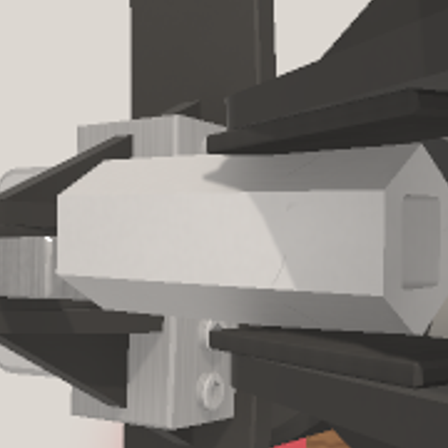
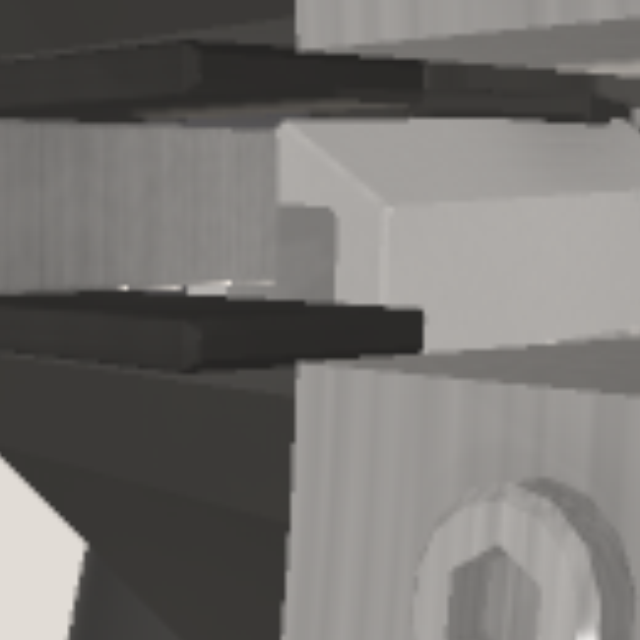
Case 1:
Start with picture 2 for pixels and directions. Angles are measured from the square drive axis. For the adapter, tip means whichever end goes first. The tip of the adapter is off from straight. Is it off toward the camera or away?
away
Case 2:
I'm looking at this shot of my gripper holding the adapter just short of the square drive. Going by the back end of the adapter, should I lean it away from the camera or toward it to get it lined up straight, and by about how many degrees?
Away from the camera, 4.8°
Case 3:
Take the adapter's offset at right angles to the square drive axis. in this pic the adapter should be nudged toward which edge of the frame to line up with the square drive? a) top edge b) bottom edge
a
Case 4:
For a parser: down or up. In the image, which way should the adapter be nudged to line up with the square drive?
up
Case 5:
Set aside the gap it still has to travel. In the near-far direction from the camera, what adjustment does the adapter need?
Move it nearer the camera.
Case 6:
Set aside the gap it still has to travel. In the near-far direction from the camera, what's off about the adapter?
It's too far from the camera.
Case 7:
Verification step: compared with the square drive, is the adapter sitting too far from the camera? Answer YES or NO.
YES
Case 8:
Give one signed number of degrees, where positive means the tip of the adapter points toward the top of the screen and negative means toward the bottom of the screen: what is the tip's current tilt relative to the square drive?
-1.8
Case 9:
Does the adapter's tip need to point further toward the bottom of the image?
No
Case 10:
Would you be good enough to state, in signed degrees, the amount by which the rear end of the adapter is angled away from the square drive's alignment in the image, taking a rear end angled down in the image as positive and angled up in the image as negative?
-1.8°
